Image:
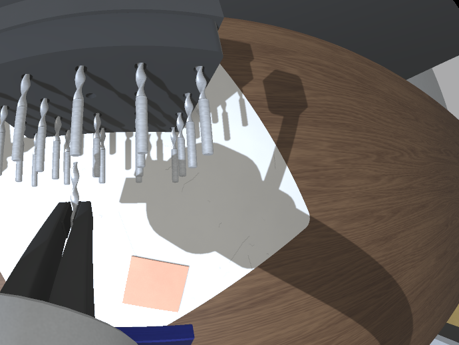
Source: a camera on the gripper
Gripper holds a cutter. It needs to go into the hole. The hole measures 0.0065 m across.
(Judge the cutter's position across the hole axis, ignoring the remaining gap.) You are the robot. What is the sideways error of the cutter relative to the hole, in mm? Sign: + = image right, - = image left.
-8 mm
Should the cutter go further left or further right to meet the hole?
right
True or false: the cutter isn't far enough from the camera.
False
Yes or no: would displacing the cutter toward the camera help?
Yes
